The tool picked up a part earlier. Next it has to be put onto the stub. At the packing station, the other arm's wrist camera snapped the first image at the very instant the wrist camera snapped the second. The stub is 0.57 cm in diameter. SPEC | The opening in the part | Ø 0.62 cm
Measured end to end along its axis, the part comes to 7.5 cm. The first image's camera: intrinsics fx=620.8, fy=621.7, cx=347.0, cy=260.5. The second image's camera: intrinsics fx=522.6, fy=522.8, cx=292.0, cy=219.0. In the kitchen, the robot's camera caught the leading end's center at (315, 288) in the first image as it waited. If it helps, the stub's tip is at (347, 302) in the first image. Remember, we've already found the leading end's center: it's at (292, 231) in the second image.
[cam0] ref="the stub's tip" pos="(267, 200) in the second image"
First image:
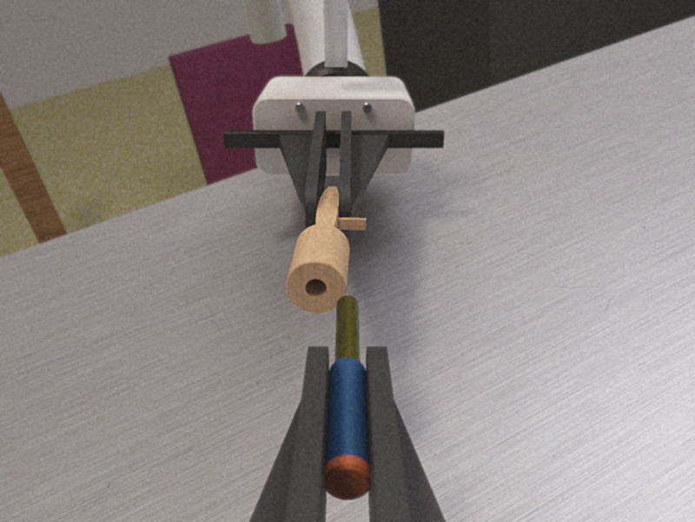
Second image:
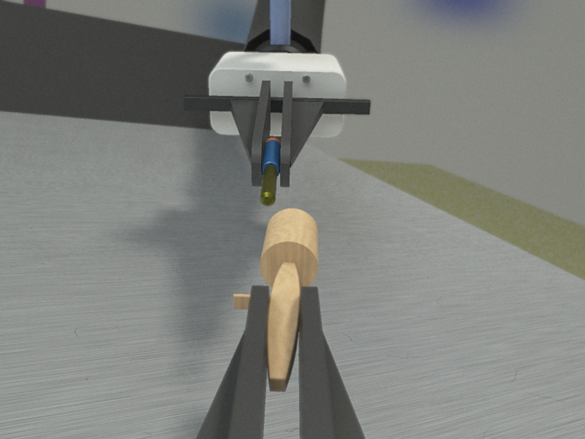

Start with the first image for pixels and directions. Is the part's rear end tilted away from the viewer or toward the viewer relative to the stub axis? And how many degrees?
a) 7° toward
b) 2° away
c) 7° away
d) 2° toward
d

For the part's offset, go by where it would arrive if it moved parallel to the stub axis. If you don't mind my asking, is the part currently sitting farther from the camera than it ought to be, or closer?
farther

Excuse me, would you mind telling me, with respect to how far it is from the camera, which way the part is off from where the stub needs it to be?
Too far from the camera

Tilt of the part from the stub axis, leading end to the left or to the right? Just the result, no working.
Left

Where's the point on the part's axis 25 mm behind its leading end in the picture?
(322, 248)

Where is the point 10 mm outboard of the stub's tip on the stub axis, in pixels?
(347, 284)

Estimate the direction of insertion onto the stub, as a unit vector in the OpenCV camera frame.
[0.00, 0.44, -0.90]

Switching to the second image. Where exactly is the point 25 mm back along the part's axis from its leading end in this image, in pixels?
(288, 267)

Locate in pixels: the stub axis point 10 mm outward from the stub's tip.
(266, 212)

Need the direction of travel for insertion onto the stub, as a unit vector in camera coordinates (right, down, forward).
[0.00, -0.44, 0.90]

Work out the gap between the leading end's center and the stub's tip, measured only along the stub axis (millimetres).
15.6 mm

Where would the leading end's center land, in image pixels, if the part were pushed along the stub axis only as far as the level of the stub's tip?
(292, 211)

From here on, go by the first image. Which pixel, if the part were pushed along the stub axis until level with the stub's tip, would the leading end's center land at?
(313, 316)
